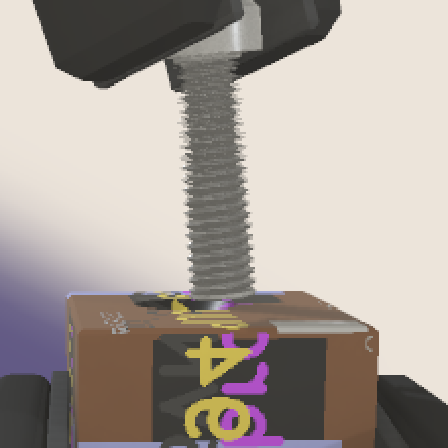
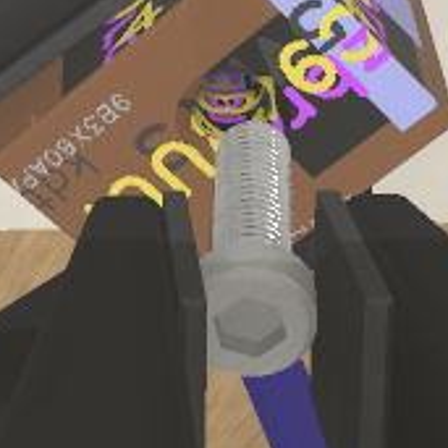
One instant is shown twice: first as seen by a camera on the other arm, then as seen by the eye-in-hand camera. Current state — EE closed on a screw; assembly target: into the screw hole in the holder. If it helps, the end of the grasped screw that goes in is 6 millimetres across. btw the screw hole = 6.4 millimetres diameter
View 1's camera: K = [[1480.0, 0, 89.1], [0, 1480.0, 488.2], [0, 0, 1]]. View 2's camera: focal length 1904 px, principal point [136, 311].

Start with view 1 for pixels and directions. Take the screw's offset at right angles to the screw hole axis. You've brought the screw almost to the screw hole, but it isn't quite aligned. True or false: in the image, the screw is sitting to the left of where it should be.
False
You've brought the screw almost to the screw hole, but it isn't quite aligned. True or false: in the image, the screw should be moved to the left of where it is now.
True
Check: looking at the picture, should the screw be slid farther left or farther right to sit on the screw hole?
Farther left
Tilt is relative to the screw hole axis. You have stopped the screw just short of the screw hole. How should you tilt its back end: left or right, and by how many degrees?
Right, 5°
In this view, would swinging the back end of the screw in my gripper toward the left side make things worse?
Yes
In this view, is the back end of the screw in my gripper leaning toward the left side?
Yes
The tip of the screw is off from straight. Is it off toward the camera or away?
away
